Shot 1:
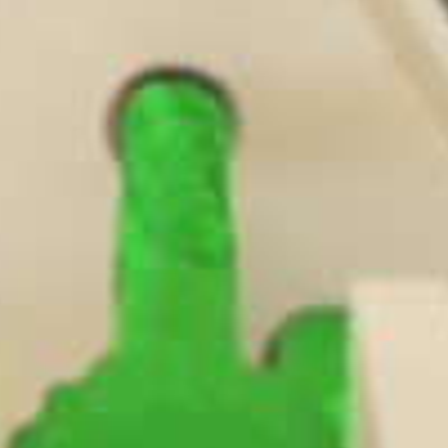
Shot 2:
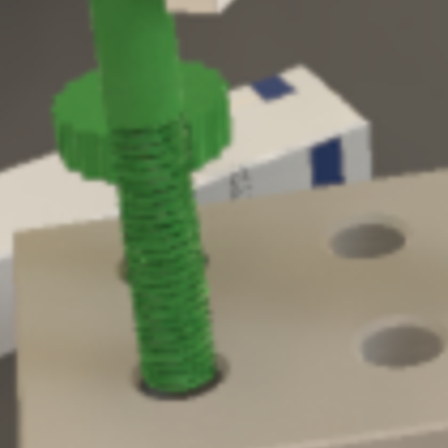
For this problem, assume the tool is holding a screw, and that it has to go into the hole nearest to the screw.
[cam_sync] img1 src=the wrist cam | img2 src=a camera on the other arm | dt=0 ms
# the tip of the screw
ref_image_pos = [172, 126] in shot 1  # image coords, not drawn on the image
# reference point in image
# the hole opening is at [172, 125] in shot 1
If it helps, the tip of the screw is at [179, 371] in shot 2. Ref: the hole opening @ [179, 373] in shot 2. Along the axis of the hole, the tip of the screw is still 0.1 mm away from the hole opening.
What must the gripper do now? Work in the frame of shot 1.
It's lined up and straight, so push it straight in.
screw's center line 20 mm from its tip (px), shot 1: [174, 247]
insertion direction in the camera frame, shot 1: [-0.01, -0.26, 0.97]
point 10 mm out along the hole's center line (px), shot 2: [168, 288]
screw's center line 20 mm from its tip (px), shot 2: [156, 199]
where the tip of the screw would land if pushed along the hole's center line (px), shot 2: [179, 373]
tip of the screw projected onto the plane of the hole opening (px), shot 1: [172, 125]
